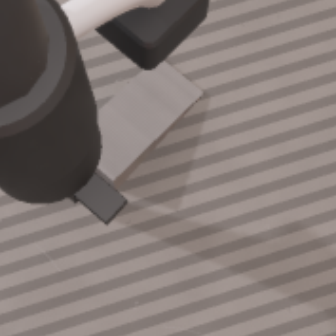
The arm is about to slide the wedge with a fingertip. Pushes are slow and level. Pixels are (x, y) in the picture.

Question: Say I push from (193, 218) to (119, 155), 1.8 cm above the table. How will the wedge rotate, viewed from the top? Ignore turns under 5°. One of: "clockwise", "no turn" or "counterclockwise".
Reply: clockwise
